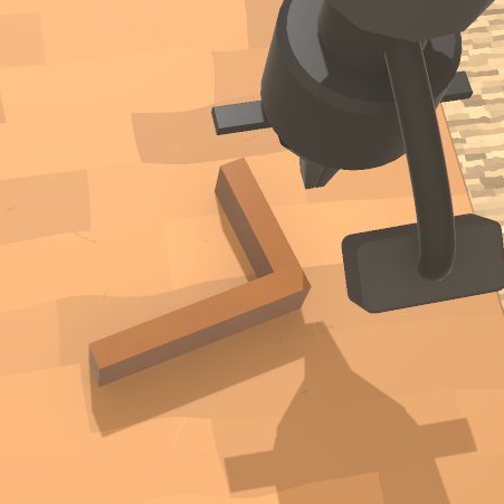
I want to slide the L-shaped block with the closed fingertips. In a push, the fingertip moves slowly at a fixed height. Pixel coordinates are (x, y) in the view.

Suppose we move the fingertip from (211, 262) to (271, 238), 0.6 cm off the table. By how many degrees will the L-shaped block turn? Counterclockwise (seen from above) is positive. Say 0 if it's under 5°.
-12

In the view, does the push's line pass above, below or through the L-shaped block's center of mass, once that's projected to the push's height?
Above it
